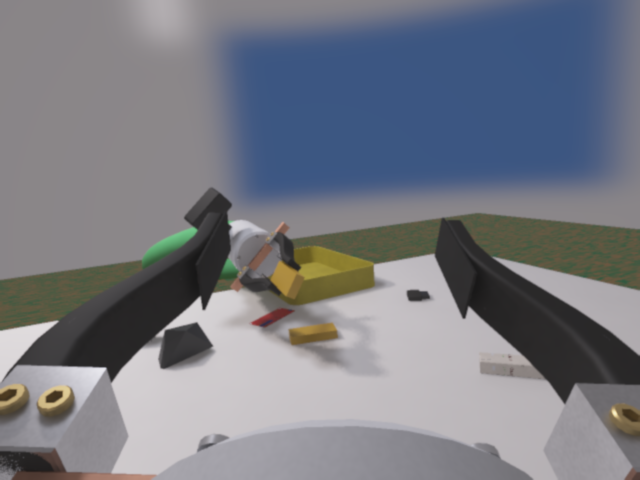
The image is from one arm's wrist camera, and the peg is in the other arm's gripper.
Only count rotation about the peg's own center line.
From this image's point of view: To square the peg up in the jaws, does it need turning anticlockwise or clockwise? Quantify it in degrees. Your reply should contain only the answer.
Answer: Clockwise, 15 degrees
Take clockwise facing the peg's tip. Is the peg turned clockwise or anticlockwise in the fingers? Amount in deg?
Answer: Anticlockwise, 15 degrees
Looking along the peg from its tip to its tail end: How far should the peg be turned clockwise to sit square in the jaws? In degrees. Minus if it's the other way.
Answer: 15
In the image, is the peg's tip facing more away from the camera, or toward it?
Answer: Toward
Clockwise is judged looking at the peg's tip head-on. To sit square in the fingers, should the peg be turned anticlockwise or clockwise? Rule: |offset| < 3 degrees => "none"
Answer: Clockwise
